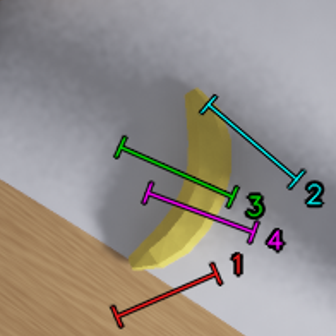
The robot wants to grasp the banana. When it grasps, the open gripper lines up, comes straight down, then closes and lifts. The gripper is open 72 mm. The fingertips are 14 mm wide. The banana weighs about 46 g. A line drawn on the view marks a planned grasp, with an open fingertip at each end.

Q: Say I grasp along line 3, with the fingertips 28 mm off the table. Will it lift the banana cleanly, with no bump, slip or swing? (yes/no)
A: no
